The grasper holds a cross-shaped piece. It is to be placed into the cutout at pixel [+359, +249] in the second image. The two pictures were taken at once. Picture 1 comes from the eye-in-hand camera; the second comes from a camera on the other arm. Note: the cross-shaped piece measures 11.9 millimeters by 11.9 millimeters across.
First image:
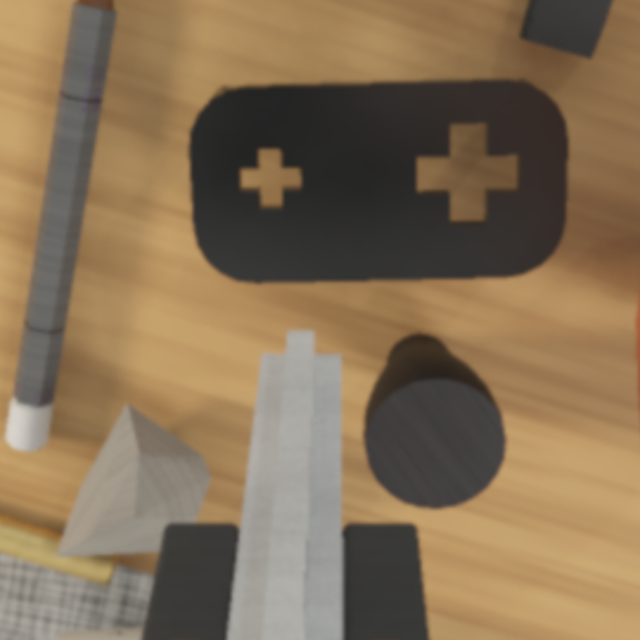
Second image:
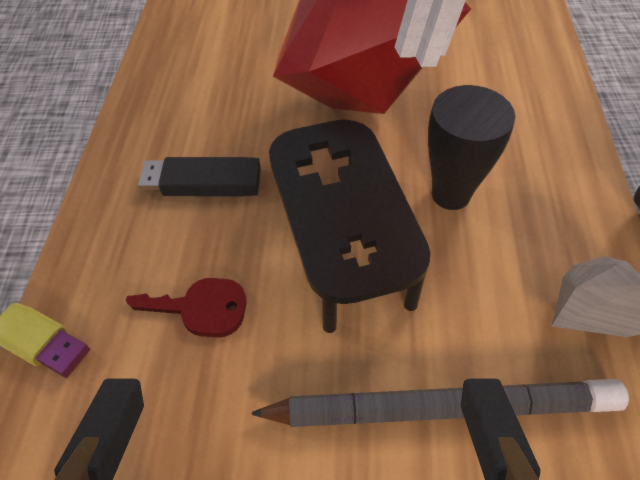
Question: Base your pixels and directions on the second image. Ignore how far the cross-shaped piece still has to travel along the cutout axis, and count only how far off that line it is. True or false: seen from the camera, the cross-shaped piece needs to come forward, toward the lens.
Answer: True
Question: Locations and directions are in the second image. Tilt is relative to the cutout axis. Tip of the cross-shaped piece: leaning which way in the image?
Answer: Left
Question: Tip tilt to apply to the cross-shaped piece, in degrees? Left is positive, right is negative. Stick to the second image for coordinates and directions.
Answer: -9°
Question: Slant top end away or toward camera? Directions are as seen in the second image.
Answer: toward
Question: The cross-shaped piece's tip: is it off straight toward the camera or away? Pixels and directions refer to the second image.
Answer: Toward, by 4°.
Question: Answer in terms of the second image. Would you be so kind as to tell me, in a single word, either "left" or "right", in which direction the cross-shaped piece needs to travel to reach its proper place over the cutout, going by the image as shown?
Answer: left
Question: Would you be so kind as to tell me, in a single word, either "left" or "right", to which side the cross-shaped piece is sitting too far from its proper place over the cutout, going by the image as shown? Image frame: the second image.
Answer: right
